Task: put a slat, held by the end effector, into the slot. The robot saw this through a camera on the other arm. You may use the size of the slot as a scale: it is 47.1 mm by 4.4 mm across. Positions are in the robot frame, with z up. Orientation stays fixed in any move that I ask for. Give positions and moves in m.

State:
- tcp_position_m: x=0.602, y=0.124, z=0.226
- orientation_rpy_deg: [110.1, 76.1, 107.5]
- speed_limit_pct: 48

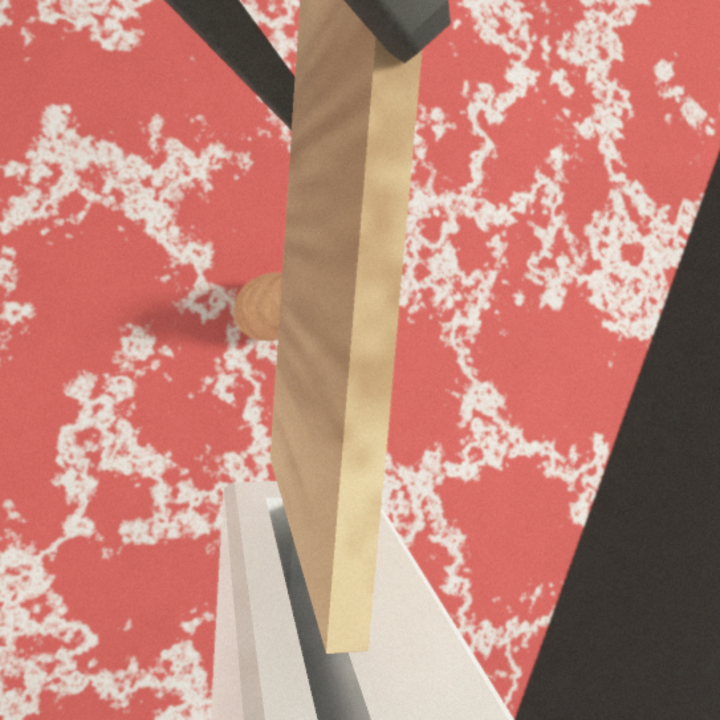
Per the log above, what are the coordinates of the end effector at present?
x=0.602, y=0.124, z=0.226
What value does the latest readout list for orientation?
[110.1, 76.1, 107.5]
